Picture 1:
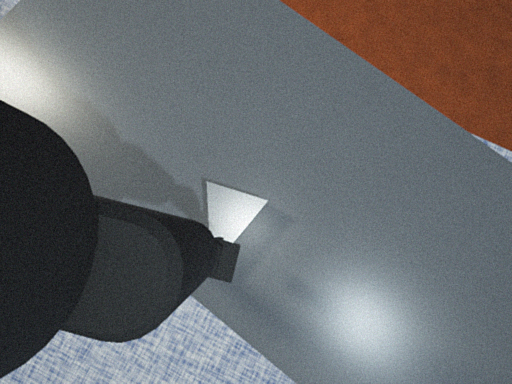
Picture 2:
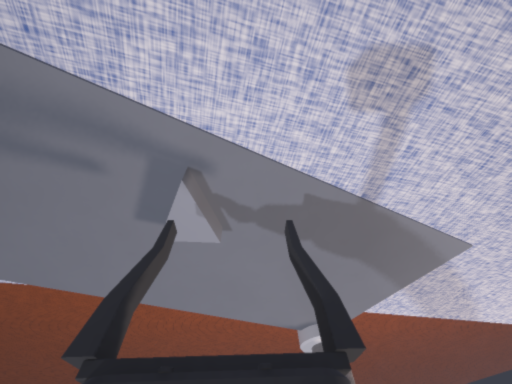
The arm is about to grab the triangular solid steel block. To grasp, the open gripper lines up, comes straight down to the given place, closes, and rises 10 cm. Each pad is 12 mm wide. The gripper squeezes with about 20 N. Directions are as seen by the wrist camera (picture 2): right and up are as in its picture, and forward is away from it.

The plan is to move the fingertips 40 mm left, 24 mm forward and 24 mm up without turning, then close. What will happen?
It's held firmly, and lifts cleanly.

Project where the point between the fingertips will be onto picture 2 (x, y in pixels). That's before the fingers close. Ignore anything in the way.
[183, 190]

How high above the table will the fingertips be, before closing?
7 mm

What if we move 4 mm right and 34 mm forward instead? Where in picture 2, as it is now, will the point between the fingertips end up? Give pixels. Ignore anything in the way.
[240, 219]

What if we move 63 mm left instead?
[137, 226]
